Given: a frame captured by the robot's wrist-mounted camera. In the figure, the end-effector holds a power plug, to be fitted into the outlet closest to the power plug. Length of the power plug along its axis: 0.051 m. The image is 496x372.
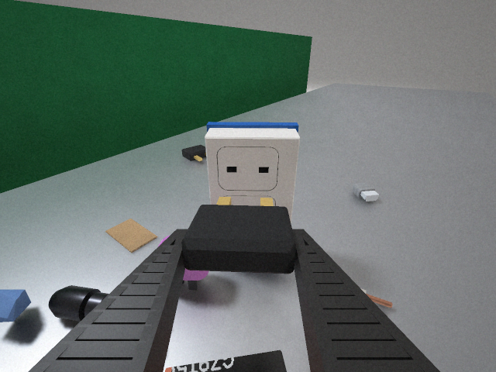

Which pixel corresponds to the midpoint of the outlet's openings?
x=247, y=169
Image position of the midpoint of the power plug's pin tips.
x=245, y=200
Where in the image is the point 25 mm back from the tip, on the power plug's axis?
x=242, y=223
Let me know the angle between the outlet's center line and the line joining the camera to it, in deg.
25
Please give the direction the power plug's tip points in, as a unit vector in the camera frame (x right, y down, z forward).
[0.05, -0.35, 0.93]
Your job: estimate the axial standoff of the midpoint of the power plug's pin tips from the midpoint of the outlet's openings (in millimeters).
41.8
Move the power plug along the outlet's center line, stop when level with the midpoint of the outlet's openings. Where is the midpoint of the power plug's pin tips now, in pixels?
x=247, y=168
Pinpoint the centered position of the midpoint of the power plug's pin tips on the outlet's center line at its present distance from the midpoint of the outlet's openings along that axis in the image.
x=245, y=202
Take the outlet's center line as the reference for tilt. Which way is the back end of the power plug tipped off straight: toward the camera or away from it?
The back end is tipped toward the camera.
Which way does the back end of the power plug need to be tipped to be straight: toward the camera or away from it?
The back end needs to be tipped away from the camera.
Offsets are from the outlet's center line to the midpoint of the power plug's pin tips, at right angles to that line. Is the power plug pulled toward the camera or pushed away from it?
pulled
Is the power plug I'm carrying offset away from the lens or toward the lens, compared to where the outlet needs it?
It's offset toward the lens.
